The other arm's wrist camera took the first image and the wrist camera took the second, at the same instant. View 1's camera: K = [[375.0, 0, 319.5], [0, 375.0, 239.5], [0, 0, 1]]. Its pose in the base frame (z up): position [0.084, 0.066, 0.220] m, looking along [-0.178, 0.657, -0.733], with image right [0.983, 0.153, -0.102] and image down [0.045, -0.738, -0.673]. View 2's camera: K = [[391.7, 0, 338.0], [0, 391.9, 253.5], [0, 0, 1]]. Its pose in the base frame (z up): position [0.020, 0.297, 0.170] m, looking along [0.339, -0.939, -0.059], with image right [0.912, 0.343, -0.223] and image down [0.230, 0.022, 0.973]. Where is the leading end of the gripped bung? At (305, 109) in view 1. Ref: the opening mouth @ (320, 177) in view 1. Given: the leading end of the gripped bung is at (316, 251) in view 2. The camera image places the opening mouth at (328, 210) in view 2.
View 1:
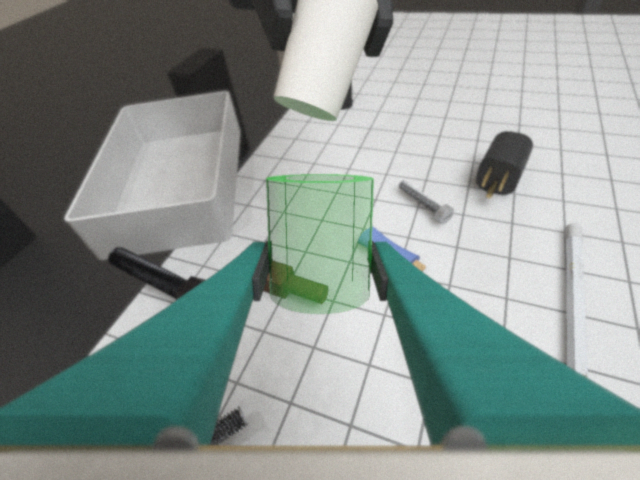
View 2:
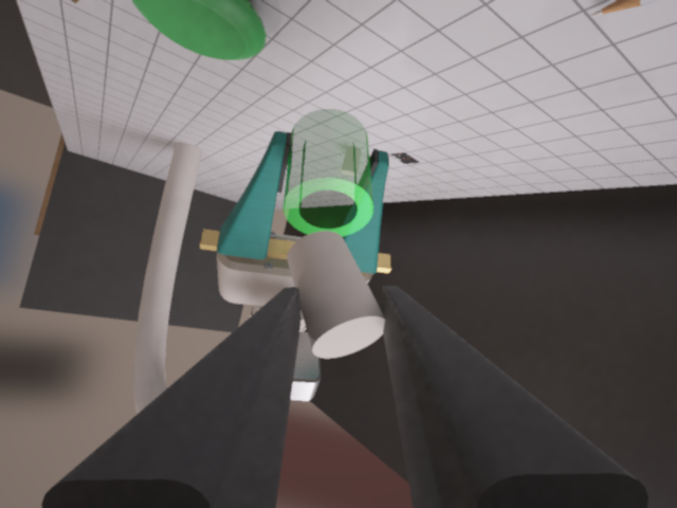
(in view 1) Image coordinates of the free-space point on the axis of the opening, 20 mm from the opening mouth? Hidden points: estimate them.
(320, 110)
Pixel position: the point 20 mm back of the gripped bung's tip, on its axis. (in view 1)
(326, 42)
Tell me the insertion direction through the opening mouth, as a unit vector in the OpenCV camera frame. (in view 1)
[0.00, 0.97, 0.25]
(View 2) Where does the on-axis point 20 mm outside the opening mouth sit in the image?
(327, 254)
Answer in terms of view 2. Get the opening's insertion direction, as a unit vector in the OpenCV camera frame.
[0.00, -0.82, 0.57]
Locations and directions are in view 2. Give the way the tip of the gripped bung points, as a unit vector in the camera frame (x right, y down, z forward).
[-0.33, -0.76, 0.56]
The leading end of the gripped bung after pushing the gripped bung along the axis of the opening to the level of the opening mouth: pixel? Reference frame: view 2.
(317, 205)
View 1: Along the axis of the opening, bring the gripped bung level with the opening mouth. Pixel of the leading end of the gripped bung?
(306, 177)
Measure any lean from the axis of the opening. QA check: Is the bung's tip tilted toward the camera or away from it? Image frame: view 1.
The tip is tilted 6° toward the camera.
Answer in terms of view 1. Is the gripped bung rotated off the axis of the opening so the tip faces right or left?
left
